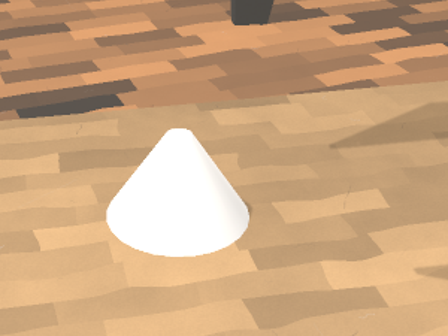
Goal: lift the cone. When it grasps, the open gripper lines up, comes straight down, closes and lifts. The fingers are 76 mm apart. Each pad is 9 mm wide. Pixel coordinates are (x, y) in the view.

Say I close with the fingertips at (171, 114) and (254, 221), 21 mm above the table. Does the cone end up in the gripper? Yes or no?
No
